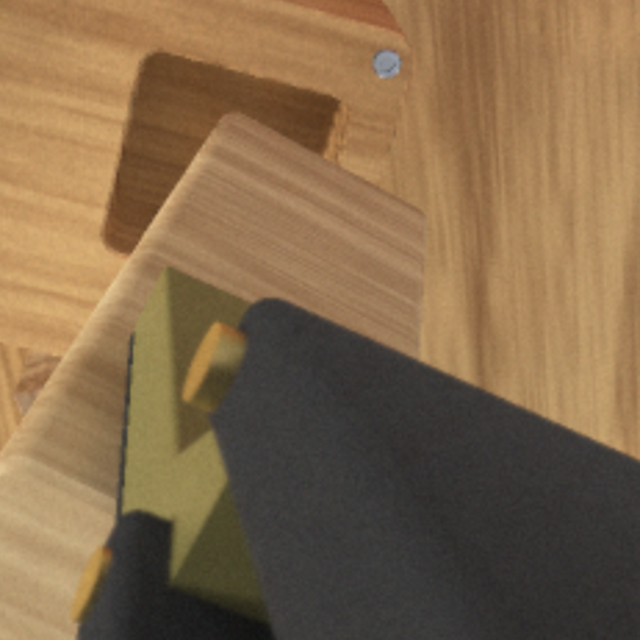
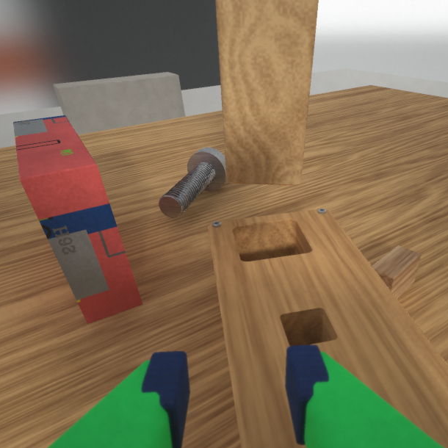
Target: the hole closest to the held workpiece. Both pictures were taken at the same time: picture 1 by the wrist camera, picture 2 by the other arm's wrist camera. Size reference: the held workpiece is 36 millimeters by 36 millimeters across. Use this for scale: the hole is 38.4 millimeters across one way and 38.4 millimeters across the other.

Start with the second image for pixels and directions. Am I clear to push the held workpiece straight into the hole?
Not yet. Tilt the held workpiece's back end 3° to the left and 8° further from the camera, pivoting on its tip. Twist it 12° anticlockwise, as seen from its back end. Shift the held workpiece 2 mm to the right and 9 mm nearer to the camera. Then push it straight in.

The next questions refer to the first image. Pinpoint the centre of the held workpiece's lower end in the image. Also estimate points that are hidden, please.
(278,257)

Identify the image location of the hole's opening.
(224,177)

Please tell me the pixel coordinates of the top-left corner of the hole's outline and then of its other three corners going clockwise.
(144,47), (354,103), (297,297), (99,249)

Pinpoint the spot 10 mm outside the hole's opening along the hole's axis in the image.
(223,193)

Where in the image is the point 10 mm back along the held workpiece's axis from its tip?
(271,279)

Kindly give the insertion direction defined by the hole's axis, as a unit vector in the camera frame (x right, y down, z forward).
[-0.03, -0.41, 0.91]

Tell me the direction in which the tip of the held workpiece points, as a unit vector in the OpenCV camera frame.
[0.11, -0.41, 0.90]

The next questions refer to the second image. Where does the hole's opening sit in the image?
(270,238)

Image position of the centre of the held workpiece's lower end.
(264,167)

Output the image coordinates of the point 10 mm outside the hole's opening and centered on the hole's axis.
(269,222)

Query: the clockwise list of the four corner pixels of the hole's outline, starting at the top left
(231,226), (295,218), (314,251), (241,261)

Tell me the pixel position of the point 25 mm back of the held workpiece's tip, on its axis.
(265,117)

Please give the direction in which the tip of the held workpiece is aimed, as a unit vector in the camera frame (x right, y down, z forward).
[-0.05, 0.71, 0.70]

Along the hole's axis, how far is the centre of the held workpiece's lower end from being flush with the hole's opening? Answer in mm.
37 mm

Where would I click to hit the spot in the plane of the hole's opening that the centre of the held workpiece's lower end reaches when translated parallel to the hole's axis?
(267,230)

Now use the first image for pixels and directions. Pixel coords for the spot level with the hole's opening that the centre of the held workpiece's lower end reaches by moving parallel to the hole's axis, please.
(273,190)
